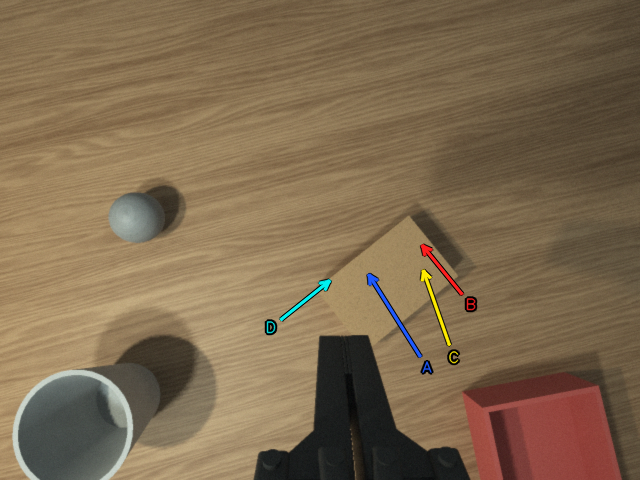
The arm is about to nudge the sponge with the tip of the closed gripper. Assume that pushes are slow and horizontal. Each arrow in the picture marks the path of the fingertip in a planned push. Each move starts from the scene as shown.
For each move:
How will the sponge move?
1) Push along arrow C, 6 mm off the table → It slides, and turns counterclockwise by about 25° (seen from above).
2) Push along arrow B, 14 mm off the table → It slides, and turns counterclockwise by about 35° (seen from above).
